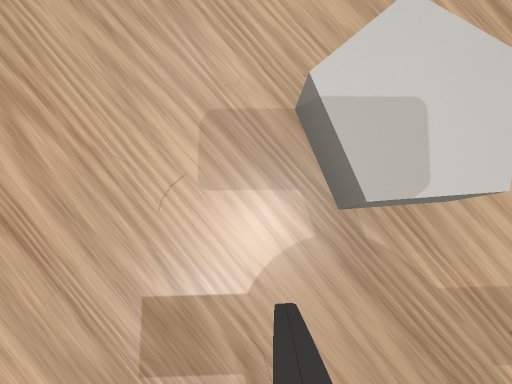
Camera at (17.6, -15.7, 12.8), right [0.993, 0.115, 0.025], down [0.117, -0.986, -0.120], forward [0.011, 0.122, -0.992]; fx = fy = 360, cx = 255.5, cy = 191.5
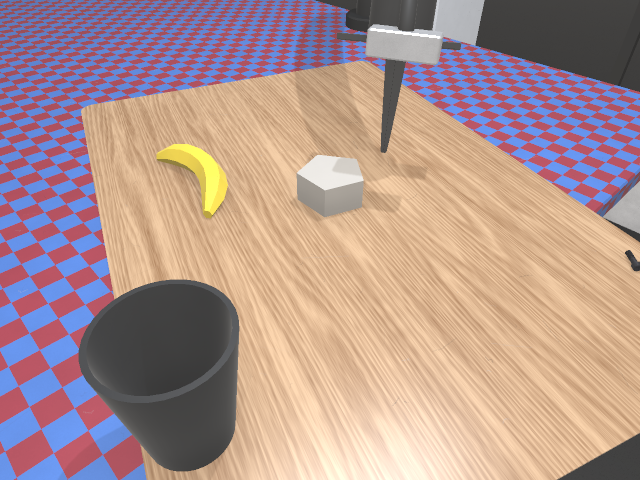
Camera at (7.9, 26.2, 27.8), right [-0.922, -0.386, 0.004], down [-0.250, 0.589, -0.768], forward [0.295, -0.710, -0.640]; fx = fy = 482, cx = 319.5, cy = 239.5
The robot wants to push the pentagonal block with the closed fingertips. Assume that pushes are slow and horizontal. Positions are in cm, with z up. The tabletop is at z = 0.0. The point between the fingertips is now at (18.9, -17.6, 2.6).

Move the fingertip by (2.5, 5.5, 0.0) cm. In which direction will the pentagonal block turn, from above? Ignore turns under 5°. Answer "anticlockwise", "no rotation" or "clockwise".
no rotation
